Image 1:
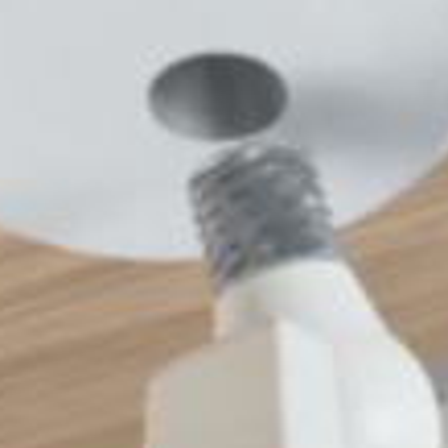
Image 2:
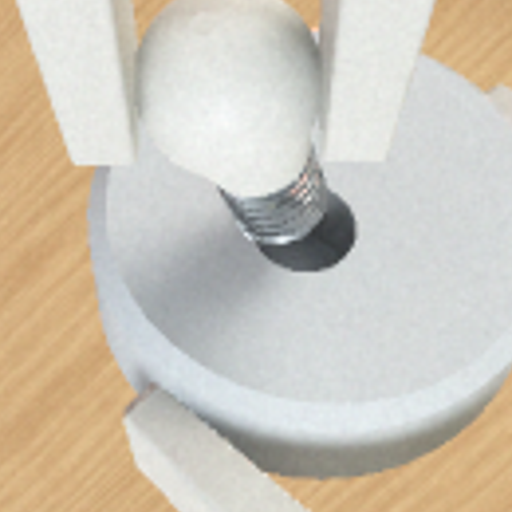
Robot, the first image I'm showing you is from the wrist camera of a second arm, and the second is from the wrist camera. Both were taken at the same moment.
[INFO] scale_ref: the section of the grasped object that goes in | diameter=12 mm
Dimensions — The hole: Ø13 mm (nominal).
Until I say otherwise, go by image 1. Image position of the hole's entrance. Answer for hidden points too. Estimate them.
(217, 99)

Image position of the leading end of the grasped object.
(247, 168)

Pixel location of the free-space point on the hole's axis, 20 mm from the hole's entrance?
(220, 290)

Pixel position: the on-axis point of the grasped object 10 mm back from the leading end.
(276, 270)

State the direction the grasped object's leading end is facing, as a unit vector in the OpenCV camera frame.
[-0.23, -0.90, 0.38]

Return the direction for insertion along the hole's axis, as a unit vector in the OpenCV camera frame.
[0.00, -0.84, 0.54]

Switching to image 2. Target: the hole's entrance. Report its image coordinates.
(304, 226)

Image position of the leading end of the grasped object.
(280, 201)

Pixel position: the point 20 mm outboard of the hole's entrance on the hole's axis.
(319, 129)

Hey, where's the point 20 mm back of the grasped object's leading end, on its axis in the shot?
(239, 108)

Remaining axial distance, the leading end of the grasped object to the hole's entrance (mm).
6.2 mm

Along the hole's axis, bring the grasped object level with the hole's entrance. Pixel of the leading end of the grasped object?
(277, 229)

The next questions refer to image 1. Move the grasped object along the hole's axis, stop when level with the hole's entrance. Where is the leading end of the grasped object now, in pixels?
(246, 113)

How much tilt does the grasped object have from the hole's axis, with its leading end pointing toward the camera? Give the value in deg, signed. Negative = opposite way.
+10

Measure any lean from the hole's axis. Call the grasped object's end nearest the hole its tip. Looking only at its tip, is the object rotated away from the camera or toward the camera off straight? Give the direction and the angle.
Toward the camera, 10°

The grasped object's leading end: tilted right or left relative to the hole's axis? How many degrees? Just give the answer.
13° left

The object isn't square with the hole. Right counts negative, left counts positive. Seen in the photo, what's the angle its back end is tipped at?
-13°

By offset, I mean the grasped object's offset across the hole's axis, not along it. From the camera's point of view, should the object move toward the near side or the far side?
Toward the near side.

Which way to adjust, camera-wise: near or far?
Near.

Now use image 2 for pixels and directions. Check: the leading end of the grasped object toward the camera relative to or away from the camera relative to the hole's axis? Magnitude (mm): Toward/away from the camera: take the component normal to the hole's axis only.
0.9 mm toward

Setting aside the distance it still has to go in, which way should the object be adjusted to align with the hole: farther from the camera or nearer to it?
Farther

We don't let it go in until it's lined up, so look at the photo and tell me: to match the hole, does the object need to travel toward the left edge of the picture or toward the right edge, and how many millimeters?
Toward the right edge, 3.3 mm

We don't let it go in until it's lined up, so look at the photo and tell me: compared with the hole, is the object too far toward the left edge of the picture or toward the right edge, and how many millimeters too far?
Toward the left edge, 3.3 mm
